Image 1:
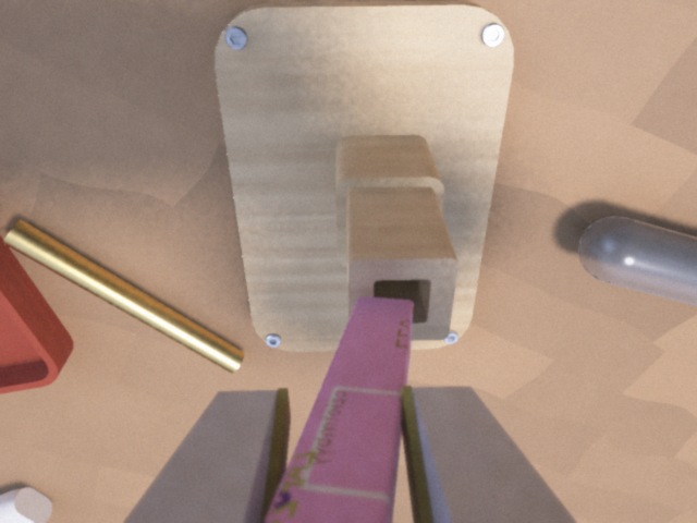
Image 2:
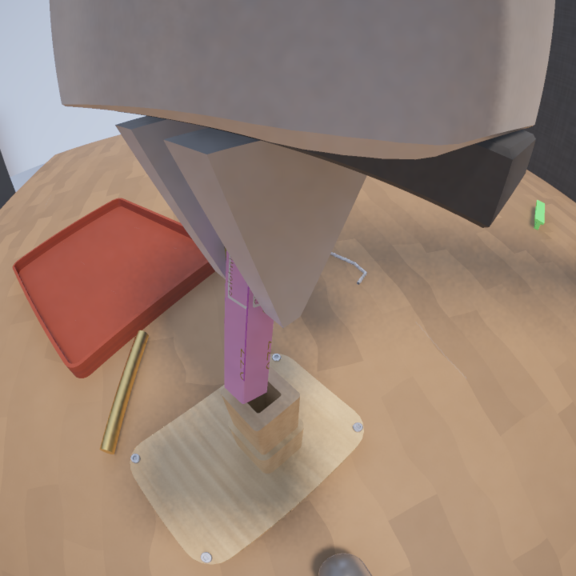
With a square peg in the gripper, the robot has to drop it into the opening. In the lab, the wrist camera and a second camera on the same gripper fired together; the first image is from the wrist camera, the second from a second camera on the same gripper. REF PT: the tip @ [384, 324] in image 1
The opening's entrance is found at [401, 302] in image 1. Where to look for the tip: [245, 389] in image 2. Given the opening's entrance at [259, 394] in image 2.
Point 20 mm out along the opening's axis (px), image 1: [416, 397]
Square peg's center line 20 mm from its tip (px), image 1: [369, 384]
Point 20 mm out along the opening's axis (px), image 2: [253, 355]
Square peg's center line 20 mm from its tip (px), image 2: [248, 329]
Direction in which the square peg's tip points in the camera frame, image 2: [-0.11, 0.91, 0.39]
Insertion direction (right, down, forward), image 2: [0.00, 0.73, 0.69]
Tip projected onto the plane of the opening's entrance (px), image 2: [246, 392]
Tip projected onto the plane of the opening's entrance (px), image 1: [383, 315]
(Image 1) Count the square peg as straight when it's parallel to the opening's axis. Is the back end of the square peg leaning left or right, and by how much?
Left, 7.3°
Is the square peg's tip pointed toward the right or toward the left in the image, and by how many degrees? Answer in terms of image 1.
Toward the right, 7.3°
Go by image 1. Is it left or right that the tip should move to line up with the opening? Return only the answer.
Right
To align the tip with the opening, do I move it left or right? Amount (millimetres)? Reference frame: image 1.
3 mm right
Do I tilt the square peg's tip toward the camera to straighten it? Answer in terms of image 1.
Yes.
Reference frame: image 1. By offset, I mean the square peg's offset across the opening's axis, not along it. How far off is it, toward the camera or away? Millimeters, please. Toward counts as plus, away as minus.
-2 mm
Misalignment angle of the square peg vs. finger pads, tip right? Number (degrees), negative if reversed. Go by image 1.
10.0
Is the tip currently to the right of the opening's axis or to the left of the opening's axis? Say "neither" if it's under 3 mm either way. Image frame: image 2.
Left
